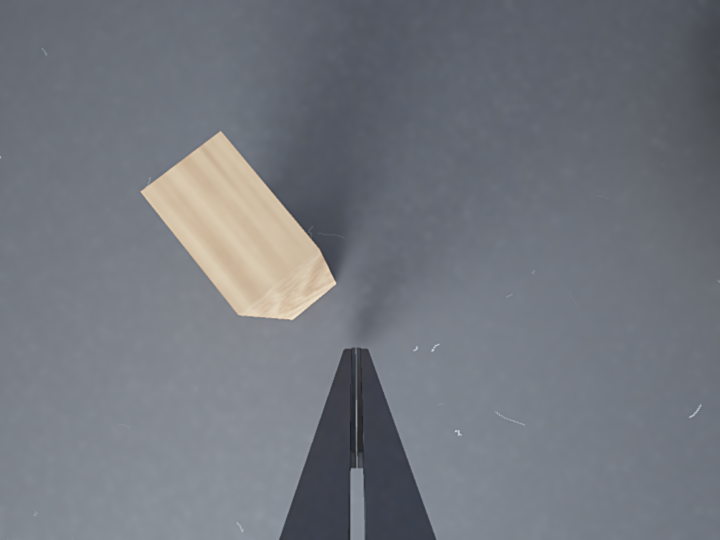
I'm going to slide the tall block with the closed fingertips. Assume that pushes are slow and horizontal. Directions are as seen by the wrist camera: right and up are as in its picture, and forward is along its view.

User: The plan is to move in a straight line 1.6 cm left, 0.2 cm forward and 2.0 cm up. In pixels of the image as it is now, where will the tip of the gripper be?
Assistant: (307, 293)

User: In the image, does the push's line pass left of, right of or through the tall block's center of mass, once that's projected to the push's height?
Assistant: Through it

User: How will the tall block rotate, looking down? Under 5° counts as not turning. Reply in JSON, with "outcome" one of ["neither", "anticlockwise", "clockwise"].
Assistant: {"outcome": "neither"}
